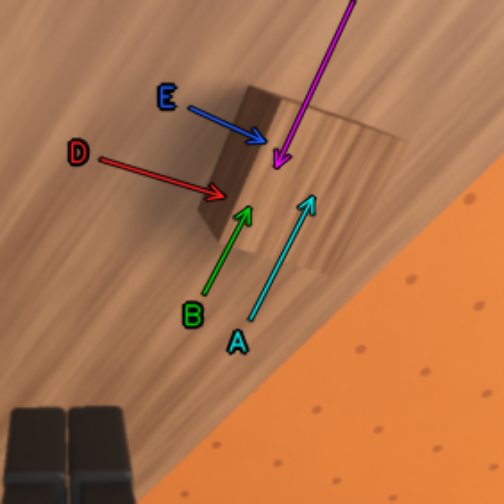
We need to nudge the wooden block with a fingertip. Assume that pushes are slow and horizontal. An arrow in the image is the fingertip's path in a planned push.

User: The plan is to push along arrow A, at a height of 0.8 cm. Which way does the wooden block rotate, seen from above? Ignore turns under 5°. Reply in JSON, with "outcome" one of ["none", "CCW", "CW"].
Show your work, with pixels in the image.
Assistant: The push goes from (250, 319) to (312, 198).
In the image, it goes mostly up.
The center of mass is at (291, 180). Projected to the push's height, it's at (282, 173).
The push's line passes right of the center of mass.
Pushing up, right of the center of mass, turns it counterclockwise.
Answer: {"outcome": "CCW"}
